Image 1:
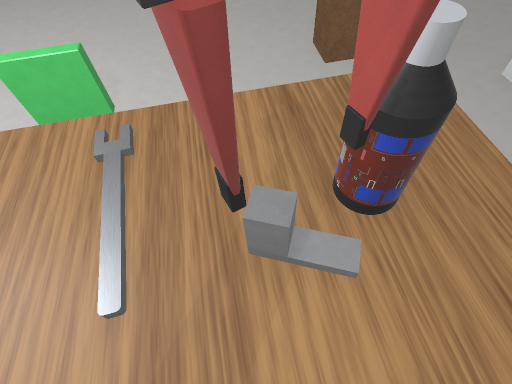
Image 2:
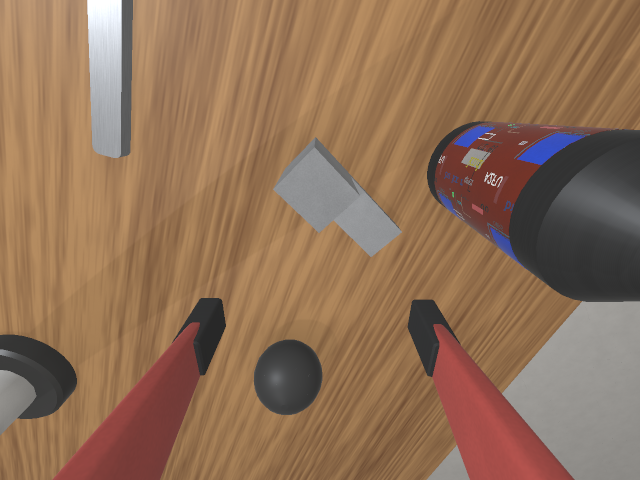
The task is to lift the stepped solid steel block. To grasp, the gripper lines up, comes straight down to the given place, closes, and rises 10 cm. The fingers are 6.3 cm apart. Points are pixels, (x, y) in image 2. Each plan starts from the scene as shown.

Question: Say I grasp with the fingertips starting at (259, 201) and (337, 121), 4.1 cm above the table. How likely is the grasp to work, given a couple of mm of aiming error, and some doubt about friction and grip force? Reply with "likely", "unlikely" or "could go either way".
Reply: likely

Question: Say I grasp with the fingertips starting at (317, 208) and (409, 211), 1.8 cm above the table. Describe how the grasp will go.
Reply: A finger hits the stepped solid steel block on the way in.

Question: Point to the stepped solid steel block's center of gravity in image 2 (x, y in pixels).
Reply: (329, 189)

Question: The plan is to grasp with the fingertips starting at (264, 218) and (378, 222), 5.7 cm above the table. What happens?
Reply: It slips out as the fingers close.

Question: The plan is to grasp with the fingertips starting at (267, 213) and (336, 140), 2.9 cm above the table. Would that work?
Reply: Yes

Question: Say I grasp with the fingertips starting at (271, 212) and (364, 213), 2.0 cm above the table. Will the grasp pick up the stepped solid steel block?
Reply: No.

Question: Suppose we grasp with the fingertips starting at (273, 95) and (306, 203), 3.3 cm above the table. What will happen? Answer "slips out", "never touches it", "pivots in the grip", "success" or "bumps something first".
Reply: bumps something first

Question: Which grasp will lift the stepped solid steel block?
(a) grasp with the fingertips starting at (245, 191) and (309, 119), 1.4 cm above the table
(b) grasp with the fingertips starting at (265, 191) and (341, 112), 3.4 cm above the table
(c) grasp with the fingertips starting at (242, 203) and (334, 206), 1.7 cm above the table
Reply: (b)

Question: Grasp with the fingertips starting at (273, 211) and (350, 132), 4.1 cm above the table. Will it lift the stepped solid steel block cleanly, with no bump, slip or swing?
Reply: Yes.

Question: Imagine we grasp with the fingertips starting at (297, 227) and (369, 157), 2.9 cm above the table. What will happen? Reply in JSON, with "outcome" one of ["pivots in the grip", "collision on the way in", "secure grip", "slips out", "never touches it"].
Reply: {"outcome": "secure grip"}

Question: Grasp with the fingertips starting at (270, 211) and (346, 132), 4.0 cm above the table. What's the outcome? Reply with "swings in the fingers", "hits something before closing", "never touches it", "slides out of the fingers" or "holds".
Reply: holds
